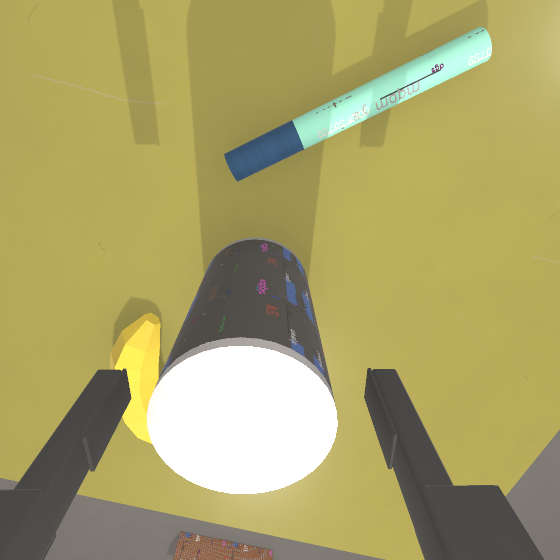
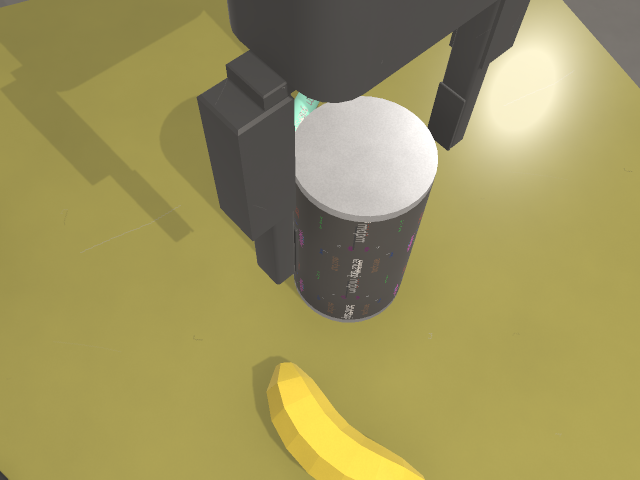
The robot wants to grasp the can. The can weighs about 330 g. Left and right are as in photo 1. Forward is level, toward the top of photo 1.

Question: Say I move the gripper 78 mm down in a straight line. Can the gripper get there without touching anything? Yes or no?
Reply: Yes
